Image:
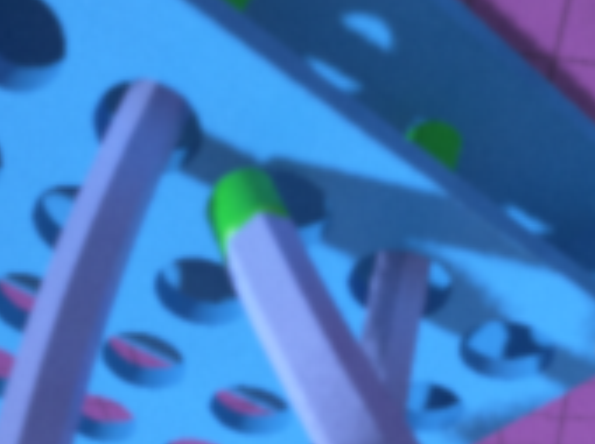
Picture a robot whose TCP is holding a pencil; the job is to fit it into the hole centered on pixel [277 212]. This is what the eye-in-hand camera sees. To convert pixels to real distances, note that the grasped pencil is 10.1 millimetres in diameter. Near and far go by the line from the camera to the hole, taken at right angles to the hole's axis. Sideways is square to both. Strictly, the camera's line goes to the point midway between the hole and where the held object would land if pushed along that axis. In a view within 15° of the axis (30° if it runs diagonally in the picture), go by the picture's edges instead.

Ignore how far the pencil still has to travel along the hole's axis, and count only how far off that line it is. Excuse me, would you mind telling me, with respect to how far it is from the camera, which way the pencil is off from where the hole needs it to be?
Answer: Too near the camera

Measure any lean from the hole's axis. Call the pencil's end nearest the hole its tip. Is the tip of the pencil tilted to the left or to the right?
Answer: The tip is tilted to the left.

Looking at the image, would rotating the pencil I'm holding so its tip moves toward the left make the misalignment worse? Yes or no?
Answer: Yes

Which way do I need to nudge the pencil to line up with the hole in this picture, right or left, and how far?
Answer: Right, 6.4 mm

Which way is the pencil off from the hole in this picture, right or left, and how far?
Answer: Left, 6.4 mm

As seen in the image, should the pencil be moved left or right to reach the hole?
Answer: Right
